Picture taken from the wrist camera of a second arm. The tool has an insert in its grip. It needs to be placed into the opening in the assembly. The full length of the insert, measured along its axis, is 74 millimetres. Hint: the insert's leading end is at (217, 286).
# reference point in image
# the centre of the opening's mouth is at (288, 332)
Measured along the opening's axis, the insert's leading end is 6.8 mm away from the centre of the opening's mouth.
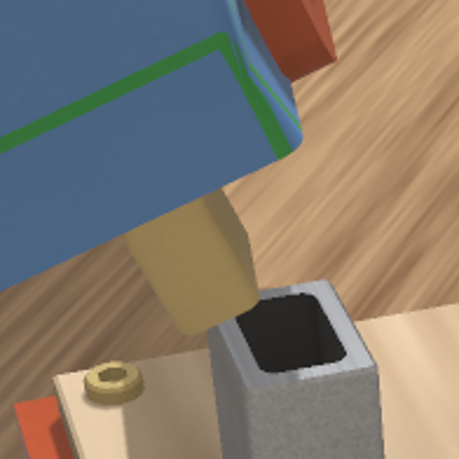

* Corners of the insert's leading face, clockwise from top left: (175, 269), (248, 235), (260, 304), (184, 340)
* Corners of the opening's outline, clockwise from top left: (228, 305), (313, 290), (350, 359), (262, 376)
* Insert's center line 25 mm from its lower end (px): (73, 42)
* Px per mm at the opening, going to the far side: 5.5
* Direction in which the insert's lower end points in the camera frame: [0.37, 0.67, 0.65]
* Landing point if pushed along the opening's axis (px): (225, 354)
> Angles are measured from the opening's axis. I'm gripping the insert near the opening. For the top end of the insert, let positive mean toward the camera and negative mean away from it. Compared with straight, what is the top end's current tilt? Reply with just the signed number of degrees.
2
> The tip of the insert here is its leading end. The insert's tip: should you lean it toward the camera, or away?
toward
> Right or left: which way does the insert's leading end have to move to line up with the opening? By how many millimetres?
Right, 5.9 mm
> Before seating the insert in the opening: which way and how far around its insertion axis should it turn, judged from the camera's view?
counterclockwise 8°
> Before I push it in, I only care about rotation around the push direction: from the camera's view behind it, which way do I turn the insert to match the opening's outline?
Counterclockwise
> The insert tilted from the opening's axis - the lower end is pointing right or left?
Right
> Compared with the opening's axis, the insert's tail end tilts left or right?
Left
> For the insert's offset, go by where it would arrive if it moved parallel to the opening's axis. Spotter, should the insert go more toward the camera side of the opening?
No
